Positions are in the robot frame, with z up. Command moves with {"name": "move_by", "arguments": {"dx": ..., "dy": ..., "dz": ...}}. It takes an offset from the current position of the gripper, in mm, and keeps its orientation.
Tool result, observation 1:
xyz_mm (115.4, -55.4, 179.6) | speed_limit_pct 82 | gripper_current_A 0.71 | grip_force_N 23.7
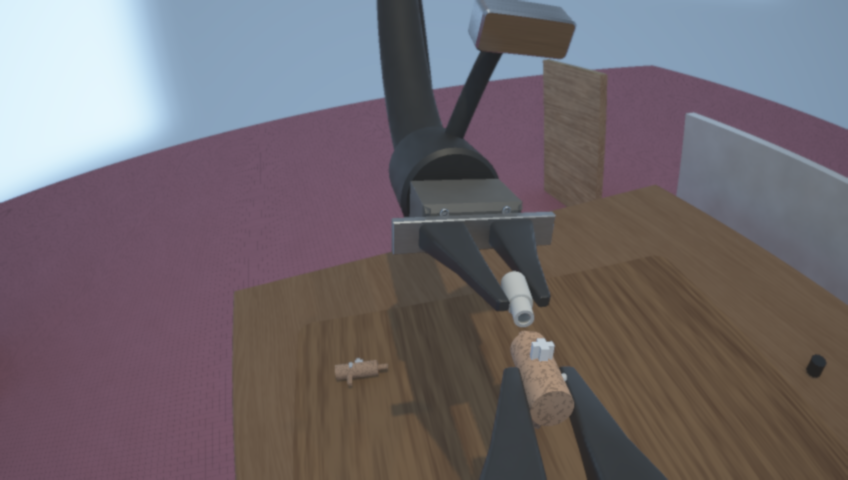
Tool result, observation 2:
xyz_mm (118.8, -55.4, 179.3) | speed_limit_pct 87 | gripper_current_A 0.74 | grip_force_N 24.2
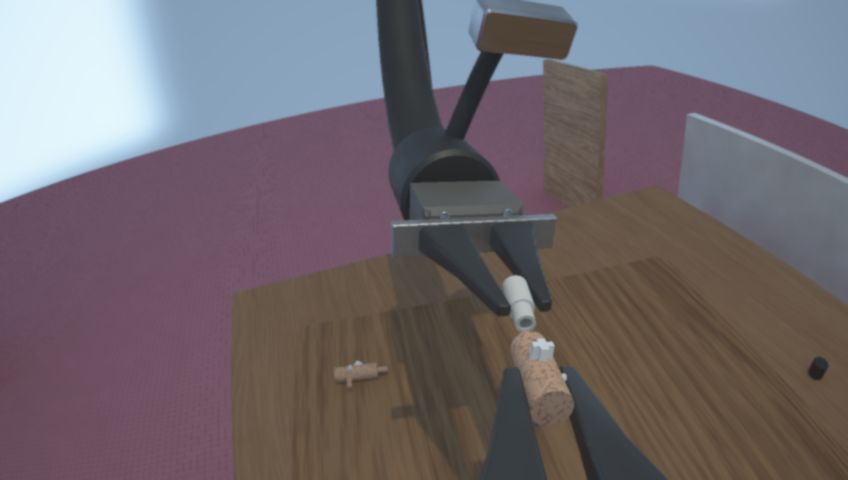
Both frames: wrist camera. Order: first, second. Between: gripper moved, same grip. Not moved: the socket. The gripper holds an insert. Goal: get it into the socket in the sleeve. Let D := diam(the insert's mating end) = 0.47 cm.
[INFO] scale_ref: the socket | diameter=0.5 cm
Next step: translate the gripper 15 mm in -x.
{"name": "move_by", "arguments": {"dx": -15.0, "dy": 0.0, "dz": 0.0}}

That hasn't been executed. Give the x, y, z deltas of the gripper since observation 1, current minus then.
(3.4, 0.0, -0.3)
